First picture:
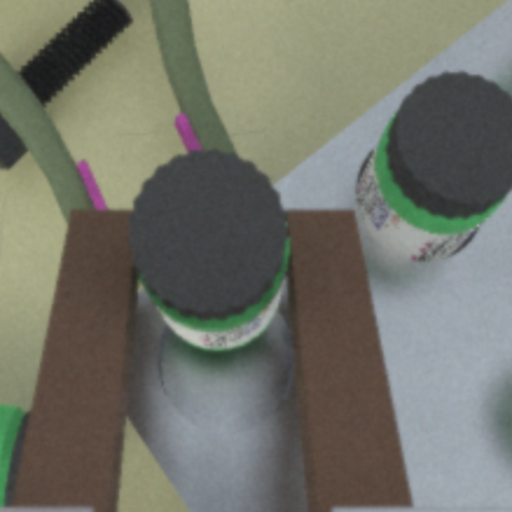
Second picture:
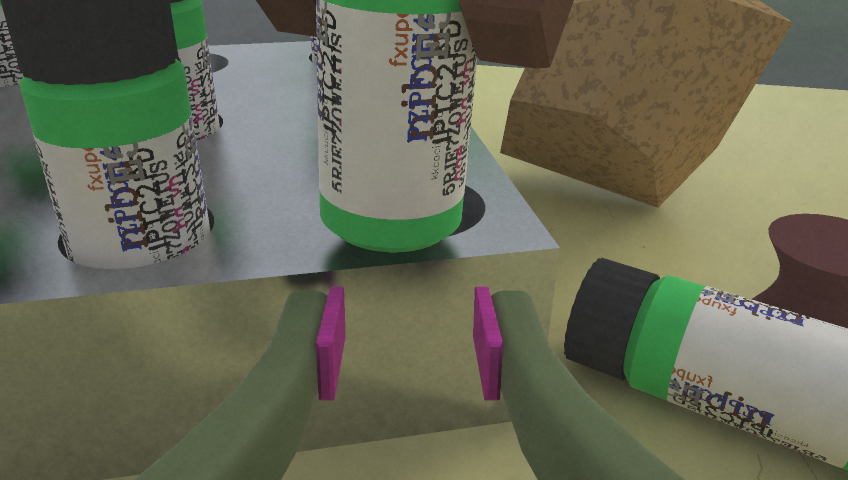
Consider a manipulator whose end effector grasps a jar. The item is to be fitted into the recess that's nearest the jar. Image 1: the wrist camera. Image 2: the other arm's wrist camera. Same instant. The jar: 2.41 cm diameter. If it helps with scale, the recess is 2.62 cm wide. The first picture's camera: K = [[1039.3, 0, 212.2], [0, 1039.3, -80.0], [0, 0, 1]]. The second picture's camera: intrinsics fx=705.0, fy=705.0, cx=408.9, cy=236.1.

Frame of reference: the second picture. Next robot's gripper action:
Tilt the jar's upper end 2 deg left, pivoting on its bottom. Shift the jar 4.6 mm right and 12.1 mm away from the camera. Then slide it straight in.
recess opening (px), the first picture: [226, 357]
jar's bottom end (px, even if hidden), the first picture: [218, 284]
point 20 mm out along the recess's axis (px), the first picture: [227, 345]
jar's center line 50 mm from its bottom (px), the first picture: [209, 238]
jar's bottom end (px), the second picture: [390, 222]
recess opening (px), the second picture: [416, 204]
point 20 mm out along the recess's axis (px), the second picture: [417, 103]
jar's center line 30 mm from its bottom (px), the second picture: [397, 47]
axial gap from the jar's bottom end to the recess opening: 3.0 mm
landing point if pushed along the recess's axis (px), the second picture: [390, 237]
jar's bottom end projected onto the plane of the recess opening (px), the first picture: [218, 286]
